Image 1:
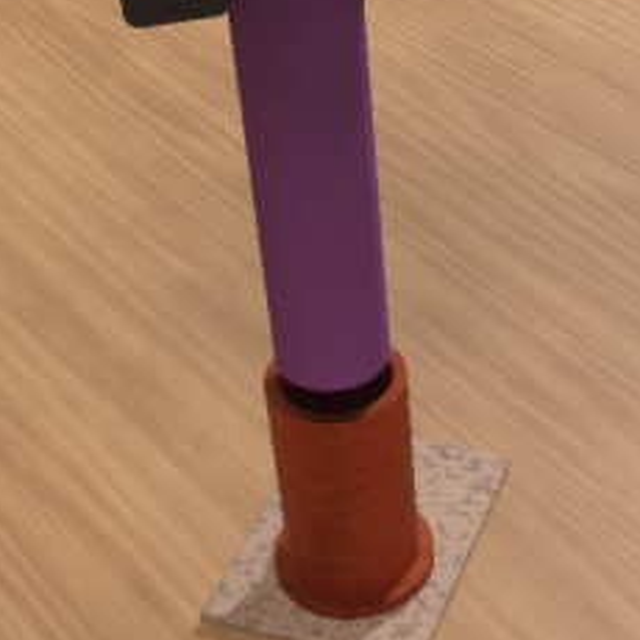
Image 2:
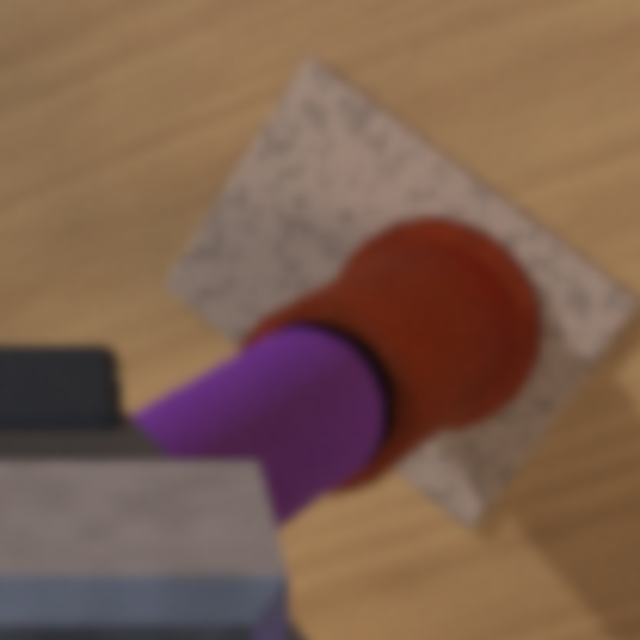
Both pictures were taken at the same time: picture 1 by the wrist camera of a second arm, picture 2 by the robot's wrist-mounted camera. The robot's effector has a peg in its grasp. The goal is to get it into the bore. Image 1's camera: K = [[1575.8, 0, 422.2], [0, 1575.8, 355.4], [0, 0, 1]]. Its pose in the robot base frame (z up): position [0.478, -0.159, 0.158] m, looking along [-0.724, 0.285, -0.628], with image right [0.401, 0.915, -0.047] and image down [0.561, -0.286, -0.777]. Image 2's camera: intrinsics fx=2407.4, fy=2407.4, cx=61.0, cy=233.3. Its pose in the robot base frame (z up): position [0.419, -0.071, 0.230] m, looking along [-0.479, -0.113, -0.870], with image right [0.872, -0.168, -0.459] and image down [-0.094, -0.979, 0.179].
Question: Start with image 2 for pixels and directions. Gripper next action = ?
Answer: It's lined up and straight, so slide it straight in.
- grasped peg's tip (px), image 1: [332, 353]
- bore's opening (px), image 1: [335, 376]
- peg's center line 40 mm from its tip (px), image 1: [301, 59]
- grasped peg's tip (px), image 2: [305, 408]
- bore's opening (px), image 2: [321, 398]
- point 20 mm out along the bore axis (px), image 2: [232, 456]
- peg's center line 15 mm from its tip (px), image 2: [238, 452]
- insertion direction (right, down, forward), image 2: [0.46, -0.18, 0.87]
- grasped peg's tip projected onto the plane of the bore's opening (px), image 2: [320, 398]
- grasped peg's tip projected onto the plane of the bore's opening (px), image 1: [335, 376]
